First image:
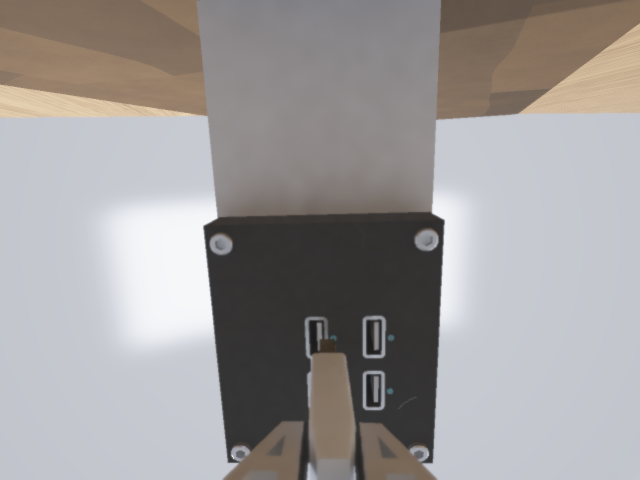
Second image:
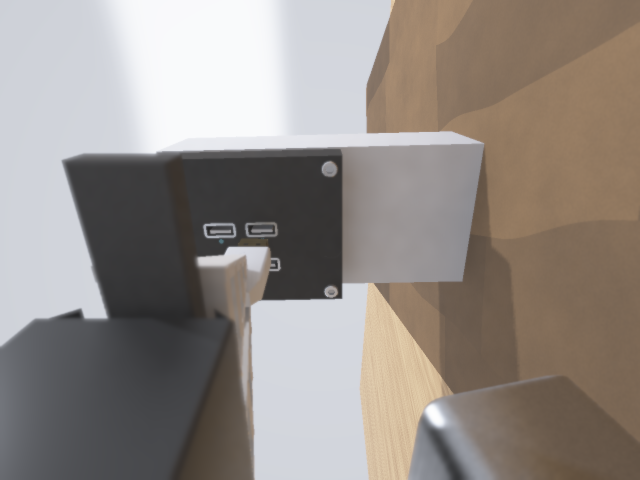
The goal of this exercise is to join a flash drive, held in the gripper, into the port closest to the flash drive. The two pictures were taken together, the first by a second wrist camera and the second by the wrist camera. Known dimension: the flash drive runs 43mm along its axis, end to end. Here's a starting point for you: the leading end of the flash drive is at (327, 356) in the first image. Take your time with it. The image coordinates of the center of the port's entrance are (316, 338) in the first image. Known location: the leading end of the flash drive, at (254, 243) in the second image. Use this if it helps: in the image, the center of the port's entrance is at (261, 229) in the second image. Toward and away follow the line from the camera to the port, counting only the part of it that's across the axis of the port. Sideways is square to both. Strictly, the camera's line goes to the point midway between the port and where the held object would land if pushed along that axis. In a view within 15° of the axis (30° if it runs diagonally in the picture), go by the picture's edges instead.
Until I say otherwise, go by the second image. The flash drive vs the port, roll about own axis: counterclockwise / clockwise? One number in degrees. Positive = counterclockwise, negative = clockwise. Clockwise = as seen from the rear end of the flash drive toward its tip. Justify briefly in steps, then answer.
Across its tip, its midline runs from (241, 242) to (268, 243)
Matched to the port, that would run from (241, 243) to (268, 242)
So it's rolled about 1° clockwise
So: -1

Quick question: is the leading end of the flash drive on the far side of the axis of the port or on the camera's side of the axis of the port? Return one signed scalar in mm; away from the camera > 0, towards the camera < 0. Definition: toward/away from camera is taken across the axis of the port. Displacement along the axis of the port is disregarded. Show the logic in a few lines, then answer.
The second image: tip at (254, 243), port at (261, 229)
The first image: tip at (327, 356), port at (316, 338)
Let g be the gap along the axis, d the offset away from the second image's camera, and s the offset to the right in the second image
s ≈ -0.5 mm
In the second image it looks 6.6 mm out along the axis: 0.41 g + 0.91 d = 6.6
In the first image it looks 3.6 mm across the axis (right is positive): 0.95 d + 0.33 s = 3.6
Solving: g = 7.3 mm, d = 4.0 mm
So: +4.0

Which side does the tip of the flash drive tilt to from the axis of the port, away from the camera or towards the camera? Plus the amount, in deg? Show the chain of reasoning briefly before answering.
If it were straight, the flash drive would be seen about 26° from end-on
It's seen about 29° from end-on
Its rear end leans 29 - 26 = 3° away from the camera, so its tip points towards the camera
So: towards, 3°
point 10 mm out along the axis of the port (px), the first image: (315, 354)
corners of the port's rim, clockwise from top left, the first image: (308, 320), (324, 319), (325, 355), (309, 355)
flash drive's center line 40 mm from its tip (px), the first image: (332, 472)
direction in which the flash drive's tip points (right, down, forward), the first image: [-0.01, -0.23, 0.97]
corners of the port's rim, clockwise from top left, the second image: (247, 225), (274, 224), (275, 234), (248, 234)
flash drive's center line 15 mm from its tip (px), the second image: (248, 259)
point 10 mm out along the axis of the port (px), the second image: (258, 238)
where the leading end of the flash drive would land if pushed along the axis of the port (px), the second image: (257, 236)
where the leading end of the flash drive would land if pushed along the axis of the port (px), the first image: (327, 344)

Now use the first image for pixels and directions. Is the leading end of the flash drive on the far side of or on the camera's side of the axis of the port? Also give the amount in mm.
far side, 1.9 mm

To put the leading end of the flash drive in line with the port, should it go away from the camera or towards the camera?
towards
